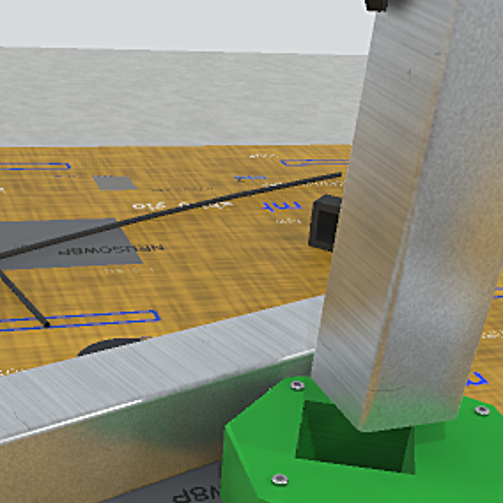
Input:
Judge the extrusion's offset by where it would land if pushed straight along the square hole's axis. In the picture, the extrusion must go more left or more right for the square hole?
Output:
More left
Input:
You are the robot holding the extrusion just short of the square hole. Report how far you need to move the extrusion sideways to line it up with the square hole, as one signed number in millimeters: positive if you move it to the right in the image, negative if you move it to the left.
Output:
-4.7 mm
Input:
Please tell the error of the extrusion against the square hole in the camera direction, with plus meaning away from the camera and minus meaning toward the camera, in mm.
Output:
+2.6 mm
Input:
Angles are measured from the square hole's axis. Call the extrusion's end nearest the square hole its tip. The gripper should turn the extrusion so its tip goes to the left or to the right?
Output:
So the tip goes to the right.
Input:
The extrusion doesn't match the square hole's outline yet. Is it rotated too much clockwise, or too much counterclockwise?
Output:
It's rotated too much counterclockwise.
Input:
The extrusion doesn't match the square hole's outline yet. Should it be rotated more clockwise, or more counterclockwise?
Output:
It should be rotated more clockwise.
